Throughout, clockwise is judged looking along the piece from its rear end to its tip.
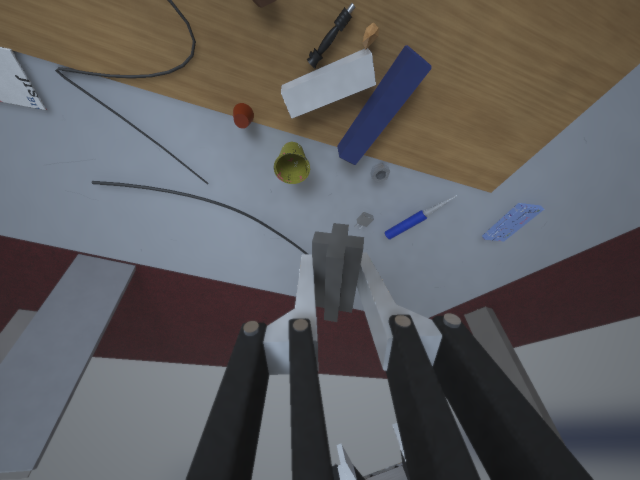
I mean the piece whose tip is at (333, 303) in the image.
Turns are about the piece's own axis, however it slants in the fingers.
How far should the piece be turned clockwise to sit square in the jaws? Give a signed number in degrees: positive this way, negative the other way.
-14

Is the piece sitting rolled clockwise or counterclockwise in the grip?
clockwise
